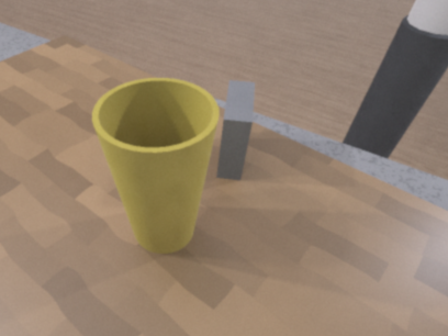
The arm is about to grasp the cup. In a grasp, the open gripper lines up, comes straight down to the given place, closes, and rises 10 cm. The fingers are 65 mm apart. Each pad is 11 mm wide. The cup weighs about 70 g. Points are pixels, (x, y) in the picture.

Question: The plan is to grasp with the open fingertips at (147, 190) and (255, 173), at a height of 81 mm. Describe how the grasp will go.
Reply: A finger hits the cup on the way in.
